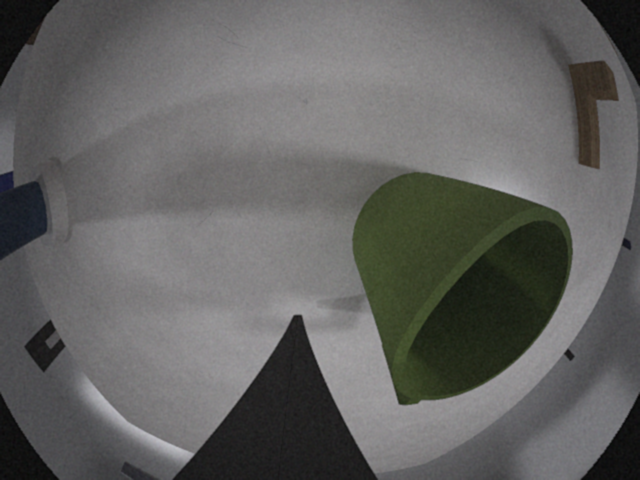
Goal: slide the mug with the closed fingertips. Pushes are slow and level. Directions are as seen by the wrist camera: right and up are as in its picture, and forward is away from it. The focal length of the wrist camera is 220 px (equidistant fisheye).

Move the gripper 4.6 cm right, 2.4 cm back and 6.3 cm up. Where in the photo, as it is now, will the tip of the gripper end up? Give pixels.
(391, 202)

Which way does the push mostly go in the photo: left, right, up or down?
up

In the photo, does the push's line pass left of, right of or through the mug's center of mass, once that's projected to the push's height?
Left of it

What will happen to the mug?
It slides, and turns clockwise by about 55° (seen from above).
